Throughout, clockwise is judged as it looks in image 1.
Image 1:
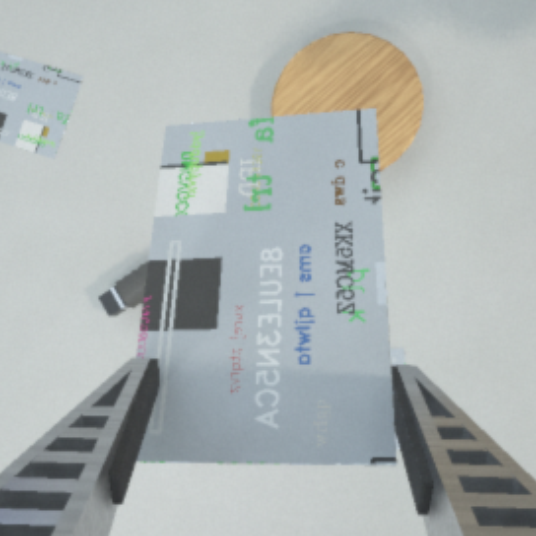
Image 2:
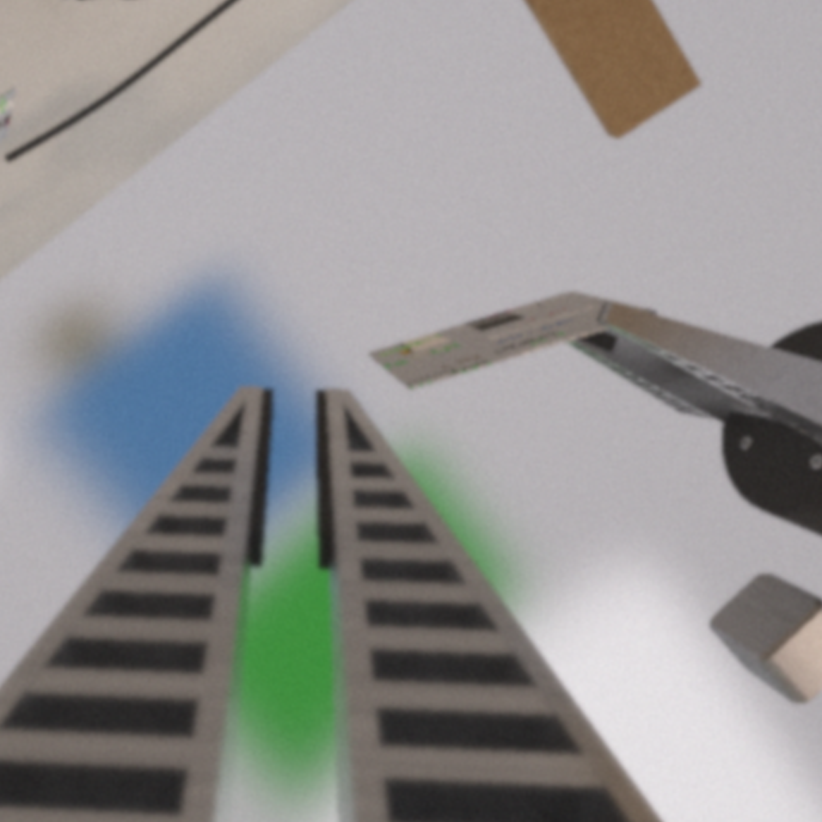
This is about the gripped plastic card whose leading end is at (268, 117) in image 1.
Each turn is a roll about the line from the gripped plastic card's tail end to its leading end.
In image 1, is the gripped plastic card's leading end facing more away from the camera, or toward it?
away

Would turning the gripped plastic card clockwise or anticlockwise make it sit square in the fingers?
clockwise
